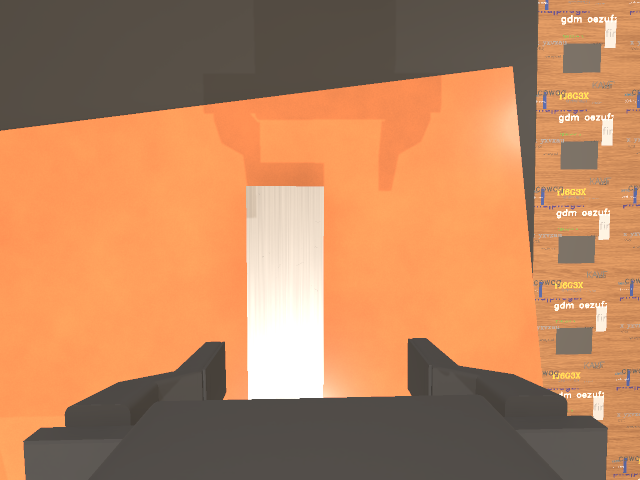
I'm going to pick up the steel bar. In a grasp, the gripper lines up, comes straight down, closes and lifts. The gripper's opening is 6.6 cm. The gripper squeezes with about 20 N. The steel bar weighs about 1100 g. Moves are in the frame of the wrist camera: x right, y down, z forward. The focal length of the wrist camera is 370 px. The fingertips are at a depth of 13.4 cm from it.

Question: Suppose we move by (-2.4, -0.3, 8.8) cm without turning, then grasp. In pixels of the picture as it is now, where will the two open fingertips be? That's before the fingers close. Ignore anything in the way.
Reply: (223, 311) and (332, 309)

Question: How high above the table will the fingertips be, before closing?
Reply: 1.3 cm

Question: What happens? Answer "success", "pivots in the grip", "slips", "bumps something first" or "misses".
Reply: success
